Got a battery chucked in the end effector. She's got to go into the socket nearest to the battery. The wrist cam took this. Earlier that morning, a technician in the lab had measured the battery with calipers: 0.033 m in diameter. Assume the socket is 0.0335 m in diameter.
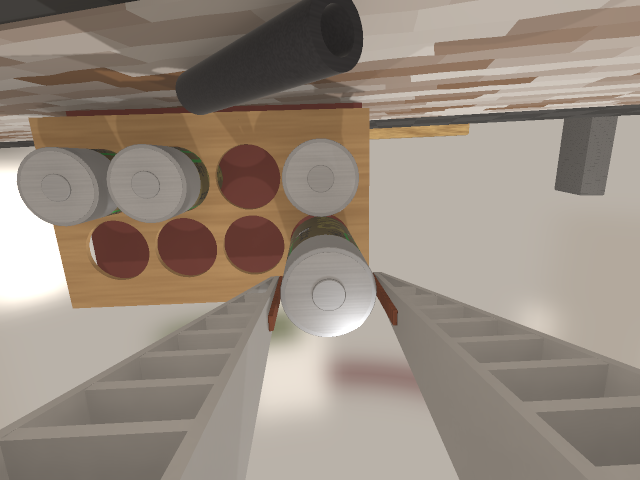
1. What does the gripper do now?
It's lined up and straight, so guide it straight in.
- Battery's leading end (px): [321, 247]
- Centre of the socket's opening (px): [320, 243]
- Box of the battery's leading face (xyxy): [290, 216, 352, 277]
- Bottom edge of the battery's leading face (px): [321, 277]
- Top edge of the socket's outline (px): [320, 212]
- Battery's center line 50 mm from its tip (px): [326, 282]
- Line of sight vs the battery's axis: 15 degrees

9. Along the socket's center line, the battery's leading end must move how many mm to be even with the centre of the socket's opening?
Can't tell exactly when looking along the axis: about 0 to 15 mm. A side view would help.
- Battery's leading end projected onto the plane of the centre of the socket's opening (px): [321, 242]
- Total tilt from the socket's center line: 0 degrees
